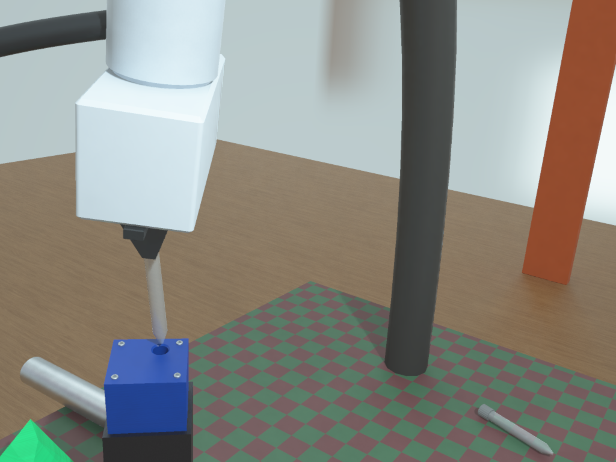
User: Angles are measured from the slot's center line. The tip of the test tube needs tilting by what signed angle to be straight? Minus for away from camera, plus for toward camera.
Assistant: -10.3°

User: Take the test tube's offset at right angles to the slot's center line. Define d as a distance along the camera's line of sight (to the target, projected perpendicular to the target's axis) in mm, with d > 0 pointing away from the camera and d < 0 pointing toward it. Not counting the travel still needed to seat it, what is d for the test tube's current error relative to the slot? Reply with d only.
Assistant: 2.7

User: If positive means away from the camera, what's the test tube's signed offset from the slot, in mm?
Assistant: +2.7 mm

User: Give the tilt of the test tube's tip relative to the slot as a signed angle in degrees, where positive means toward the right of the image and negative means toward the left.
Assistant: +4.2°
